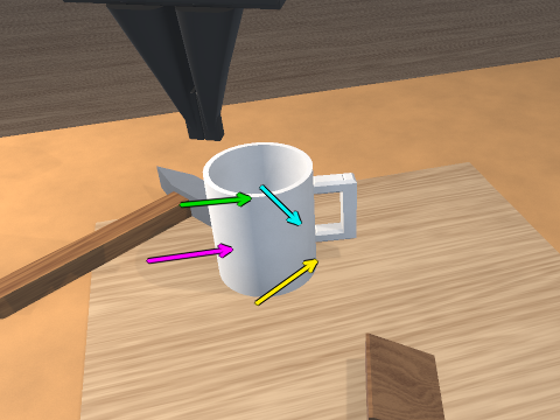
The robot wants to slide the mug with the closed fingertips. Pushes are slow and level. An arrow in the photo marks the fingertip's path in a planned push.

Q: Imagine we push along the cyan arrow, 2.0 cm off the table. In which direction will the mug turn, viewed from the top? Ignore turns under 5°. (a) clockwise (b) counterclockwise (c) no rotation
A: a
